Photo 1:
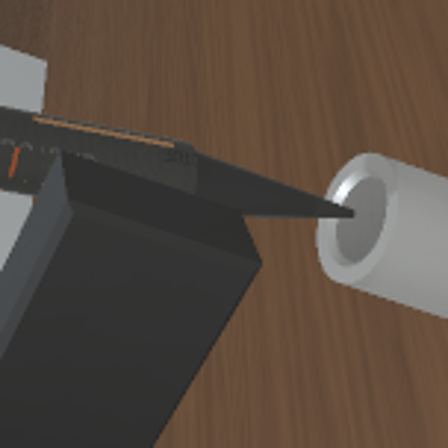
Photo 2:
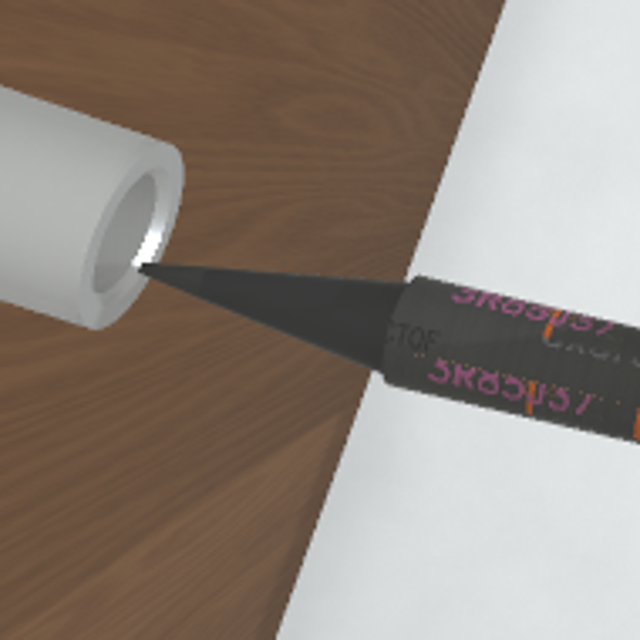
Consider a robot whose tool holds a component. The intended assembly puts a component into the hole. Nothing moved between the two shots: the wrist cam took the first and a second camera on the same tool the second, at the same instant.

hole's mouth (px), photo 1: (355, 216)
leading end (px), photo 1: (353, 213)
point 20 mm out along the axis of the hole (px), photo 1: (258, 183)
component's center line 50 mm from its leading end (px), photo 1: (86, 164)
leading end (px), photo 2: (141, 267)
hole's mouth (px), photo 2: (133, 236)
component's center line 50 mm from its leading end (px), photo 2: (541, 362)
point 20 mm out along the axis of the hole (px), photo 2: (293, 289)
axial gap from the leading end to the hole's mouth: 3 mm
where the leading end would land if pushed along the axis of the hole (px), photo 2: (117, 260)
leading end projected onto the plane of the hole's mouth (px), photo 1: (367, 218)
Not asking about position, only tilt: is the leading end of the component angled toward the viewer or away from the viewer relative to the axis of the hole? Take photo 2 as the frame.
away
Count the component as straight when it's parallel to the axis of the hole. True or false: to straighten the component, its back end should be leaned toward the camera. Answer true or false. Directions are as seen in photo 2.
false
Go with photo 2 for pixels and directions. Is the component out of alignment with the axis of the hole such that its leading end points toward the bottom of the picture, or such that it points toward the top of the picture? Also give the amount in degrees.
down, 5 deg
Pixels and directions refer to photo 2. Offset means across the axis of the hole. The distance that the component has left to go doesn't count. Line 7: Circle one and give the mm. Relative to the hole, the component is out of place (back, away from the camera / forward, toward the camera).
Forward, toward the camera, 2 mm
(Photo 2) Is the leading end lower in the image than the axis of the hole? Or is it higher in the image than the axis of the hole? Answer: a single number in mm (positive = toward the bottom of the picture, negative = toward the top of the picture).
3
